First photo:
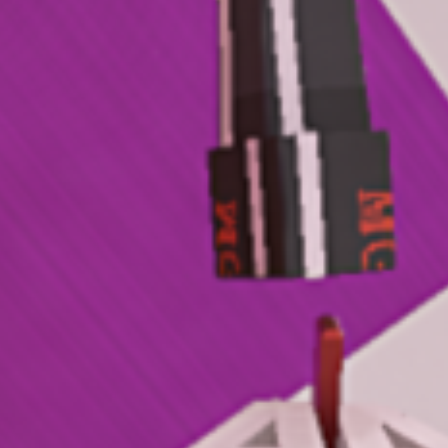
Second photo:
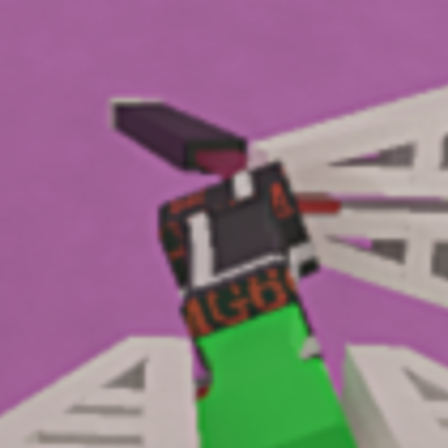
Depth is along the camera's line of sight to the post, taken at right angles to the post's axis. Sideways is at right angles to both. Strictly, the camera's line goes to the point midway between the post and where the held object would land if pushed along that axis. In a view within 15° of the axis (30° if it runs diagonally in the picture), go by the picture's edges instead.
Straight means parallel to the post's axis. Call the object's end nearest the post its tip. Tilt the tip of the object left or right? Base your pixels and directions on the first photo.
Left

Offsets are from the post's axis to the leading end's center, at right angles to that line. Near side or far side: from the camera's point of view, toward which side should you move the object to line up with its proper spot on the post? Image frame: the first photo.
Near side

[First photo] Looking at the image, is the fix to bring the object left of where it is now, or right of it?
The fix is to bring it right.

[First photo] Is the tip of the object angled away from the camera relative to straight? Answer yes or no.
no
